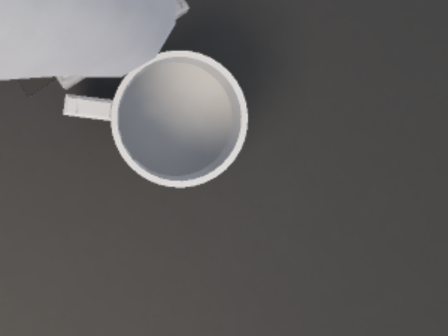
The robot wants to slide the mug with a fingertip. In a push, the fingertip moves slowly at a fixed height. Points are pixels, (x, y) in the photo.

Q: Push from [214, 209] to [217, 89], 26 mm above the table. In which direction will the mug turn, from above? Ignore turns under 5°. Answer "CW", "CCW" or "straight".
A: CCW
